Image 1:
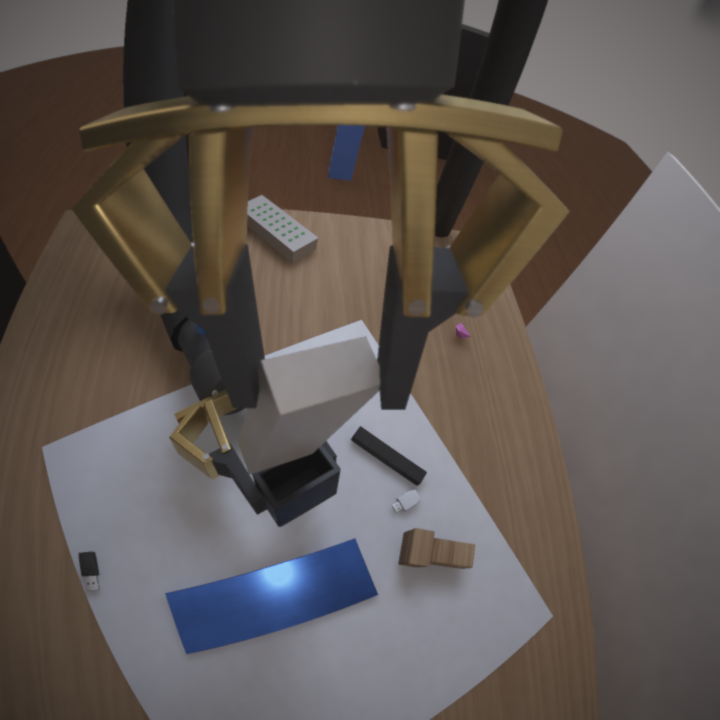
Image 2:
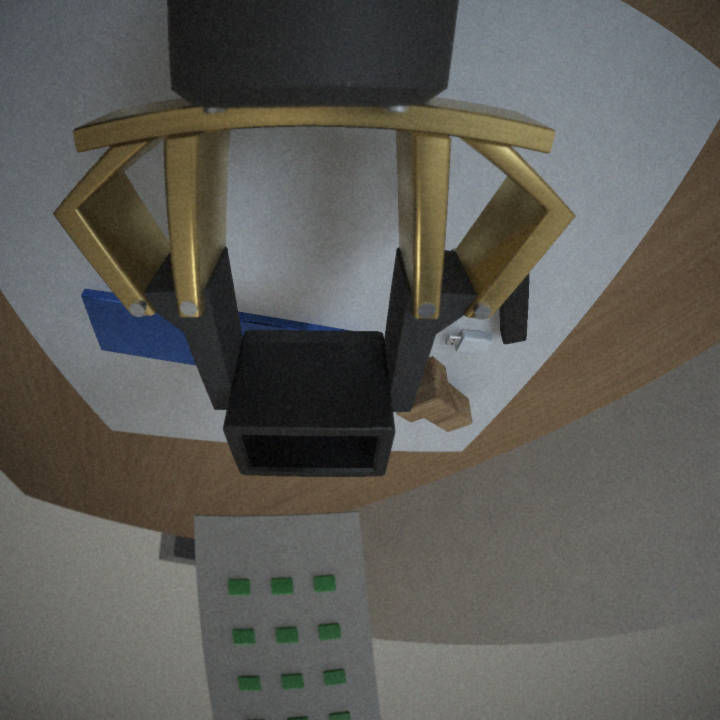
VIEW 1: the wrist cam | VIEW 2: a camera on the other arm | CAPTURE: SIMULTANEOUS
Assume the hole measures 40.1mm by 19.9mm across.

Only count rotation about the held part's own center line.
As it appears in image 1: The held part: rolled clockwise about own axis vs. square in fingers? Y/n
No
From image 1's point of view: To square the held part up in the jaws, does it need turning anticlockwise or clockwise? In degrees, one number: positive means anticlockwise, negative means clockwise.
-24
